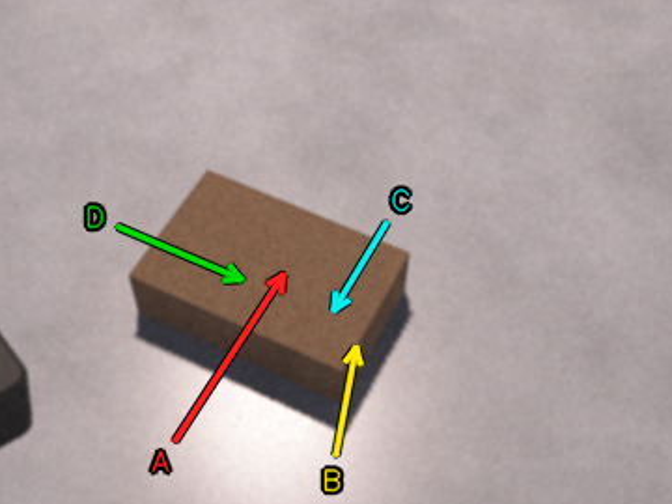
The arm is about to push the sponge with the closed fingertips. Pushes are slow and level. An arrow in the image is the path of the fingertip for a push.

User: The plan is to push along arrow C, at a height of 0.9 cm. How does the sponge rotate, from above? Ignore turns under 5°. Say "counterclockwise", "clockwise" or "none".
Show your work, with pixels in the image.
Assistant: The push goes from (386, 223) to (334, 309).
In the image, it goes mostly down.
The center of mass is at (271, 282). Projected to the push's height, it's at (271, 287).
The push's line passes right of the center of mass.
Pushing down, right of the center of mass, turns it clockwise.
Answer: clockwise
